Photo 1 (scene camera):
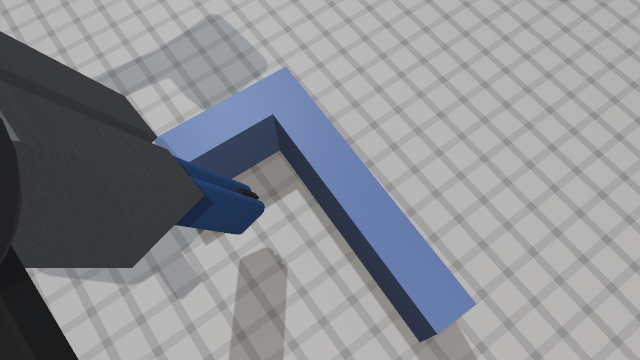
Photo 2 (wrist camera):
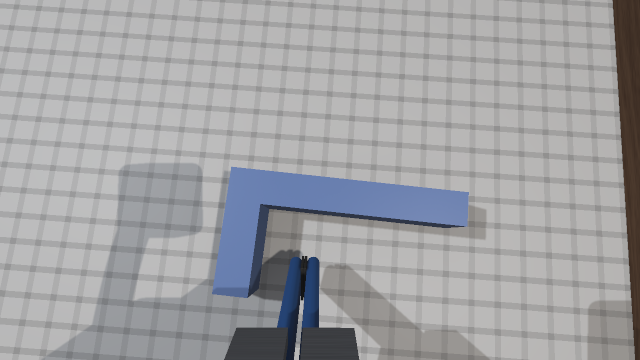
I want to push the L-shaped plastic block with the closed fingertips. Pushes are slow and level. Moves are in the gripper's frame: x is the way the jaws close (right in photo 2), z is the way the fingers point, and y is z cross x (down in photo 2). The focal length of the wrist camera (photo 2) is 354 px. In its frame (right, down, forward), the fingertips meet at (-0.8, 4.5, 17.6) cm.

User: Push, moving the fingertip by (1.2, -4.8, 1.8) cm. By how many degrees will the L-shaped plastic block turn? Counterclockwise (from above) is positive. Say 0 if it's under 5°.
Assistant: 0

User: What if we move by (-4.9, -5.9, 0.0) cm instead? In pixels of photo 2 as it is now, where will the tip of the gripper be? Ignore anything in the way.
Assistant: (199, 152)

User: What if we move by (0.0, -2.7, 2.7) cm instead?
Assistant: (306, 204)

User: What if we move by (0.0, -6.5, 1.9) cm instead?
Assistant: (305, 136)
